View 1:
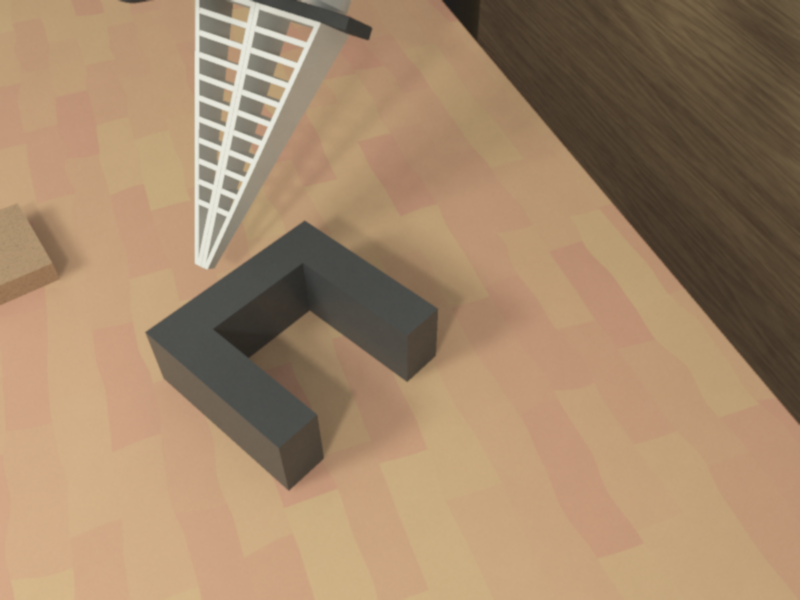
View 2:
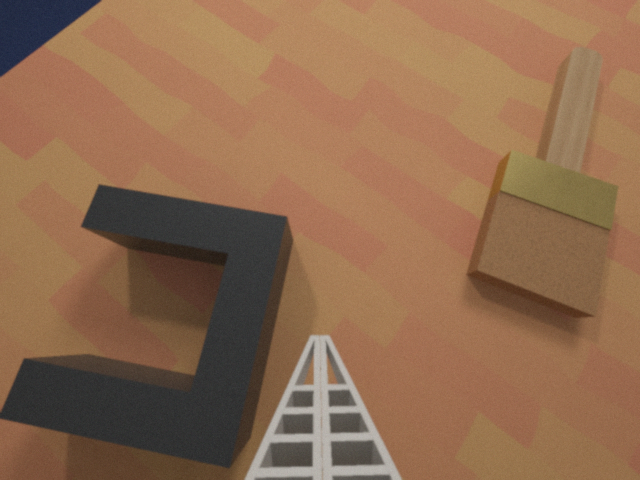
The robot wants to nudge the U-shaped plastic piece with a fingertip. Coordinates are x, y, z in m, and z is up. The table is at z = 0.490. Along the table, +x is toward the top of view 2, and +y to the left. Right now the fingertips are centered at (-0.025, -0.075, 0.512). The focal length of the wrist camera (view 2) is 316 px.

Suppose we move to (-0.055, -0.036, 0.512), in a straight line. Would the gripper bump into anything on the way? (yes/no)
yes

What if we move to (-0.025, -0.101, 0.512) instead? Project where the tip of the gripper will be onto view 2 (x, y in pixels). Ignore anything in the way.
(382, 341)
